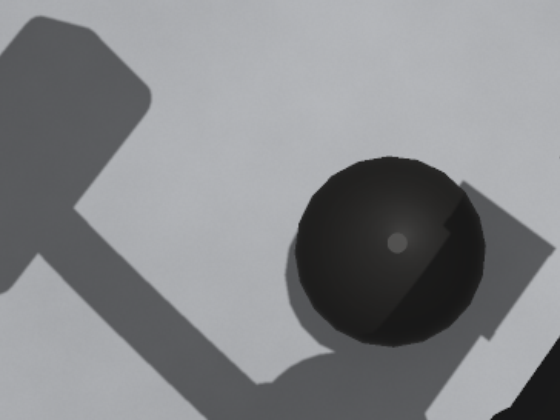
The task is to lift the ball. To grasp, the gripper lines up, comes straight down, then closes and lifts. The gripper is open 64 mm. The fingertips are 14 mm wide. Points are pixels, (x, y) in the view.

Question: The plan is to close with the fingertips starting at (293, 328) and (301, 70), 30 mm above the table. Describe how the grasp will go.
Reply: A finger catches its edge, and pushes it aside.
